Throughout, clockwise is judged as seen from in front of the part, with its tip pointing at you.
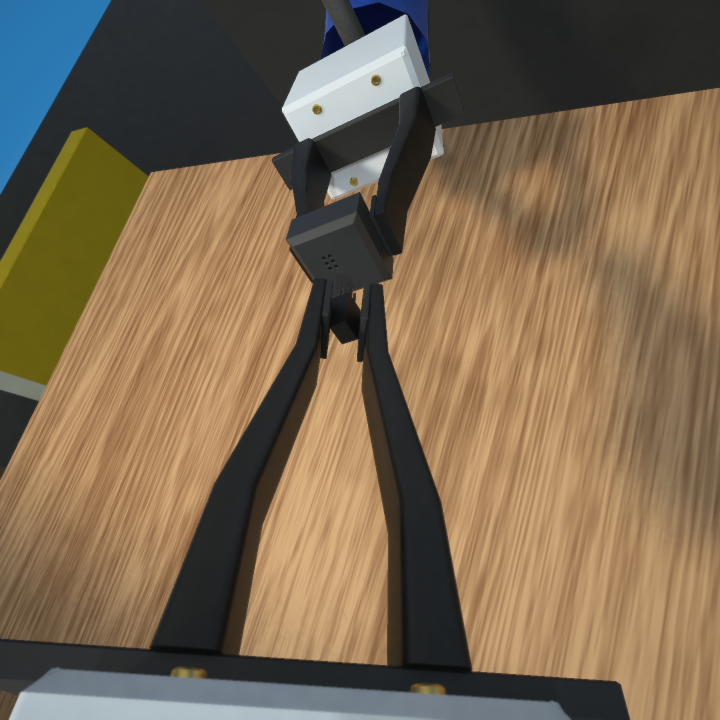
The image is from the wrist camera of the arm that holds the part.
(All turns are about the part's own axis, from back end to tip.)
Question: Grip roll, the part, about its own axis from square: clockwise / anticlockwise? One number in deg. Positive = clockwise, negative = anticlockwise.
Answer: 31.6
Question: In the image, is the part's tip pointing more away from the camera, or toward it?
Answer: Away
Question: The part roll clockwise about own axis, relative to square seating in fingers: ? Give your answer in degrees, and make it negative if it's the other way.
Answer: 31.6
